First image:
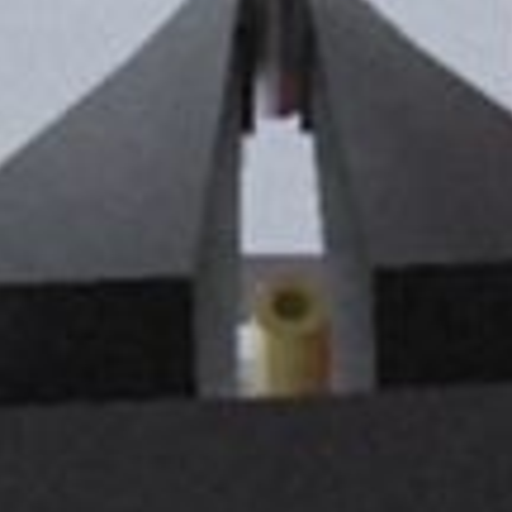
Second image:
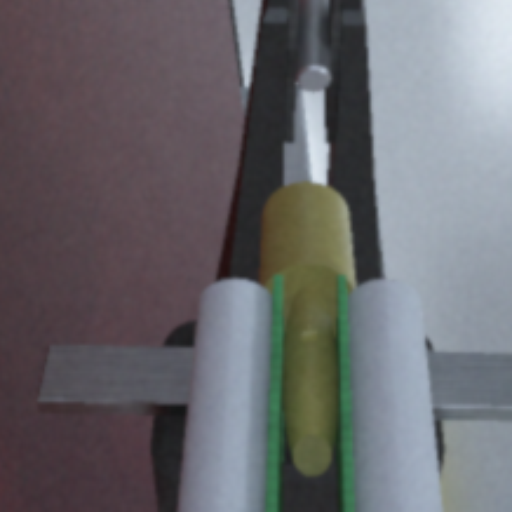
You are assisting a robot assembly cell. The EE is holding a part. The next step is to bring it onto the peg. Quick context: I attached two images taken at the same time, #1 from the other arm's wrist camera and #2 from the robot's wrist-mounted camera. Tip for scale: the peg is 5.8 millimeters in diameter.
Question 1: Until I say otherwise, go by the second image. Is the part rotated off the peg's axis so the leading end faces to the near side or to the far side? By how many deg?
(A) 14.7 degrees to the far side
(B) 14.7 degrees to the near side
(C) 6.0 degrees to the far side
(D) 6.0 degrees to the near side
A
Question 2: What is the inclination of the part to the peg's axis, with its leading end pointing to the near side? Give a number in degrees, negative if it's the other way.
-14.7
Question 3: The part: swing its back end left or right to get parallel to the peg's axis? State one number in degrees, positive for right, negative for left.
-1.1
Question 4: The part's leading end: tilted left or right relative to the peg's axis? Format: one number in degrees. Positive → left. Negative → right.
1.1
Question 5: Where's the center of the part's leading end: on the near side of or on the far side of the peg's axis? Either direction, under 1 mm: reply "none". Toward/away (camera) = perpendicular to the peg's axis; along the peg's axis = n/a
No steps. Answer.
none
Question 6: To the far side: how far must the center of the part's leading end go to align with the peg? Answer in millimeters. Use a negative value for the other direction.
0.1
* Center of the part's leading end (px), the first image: (291, 304)
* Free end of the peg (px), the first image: (276, 115)
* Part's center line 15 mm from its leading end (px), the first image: (292, 374)
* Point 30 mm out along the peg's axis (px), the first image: (283, 302)
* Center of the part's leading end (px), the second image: (305, 217)
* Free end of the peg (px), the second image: (313, 80)
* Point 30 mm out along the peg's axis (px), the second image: (313, 215)
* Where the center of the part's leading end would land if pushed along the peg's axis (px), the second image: (306, 80)
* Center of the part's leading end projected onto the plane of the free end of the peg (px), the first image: (284, 115)
